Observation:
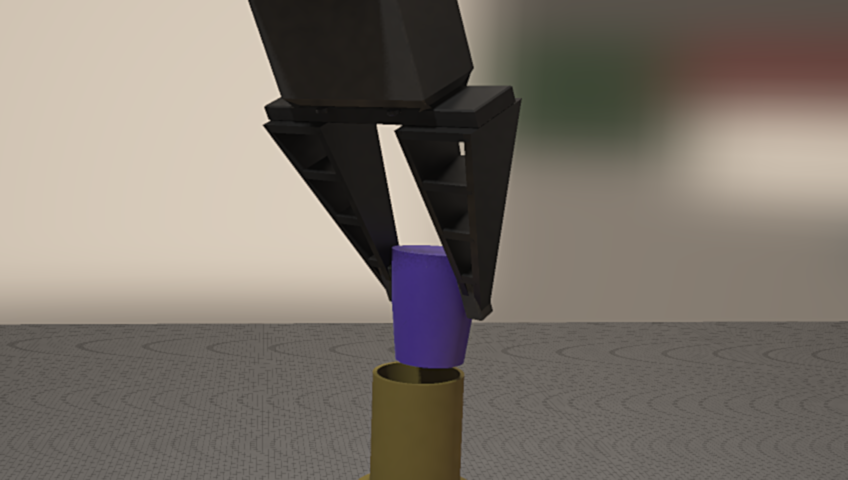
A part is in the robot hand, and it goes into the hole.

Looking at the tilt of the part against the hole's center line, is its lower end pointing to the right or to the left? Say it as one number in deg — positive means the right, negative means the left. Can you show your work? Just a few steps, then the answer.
Lower end at x=429, y=359
30 mm back along its center line: x=434, y=280
If it were straight, that would be at x=432, y=280
The difference has a component of 2.2 px to the right
At about 2.69 px/mm, that's 2.2 / 2.69 = 0.8 mm
Its tail end leans asin(0.8 / 30) = 2° that way, so its lower end points to the left
=> -2
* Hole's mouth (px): x=418, y=372
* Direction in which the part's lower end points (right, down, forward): [-0.06, 0.99, 0.10]
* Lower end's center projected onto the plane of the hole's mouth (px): x=429, y=374
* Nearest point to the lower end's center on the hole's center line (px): x=419, y=357
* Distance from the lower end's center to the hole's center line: 4.6 mm
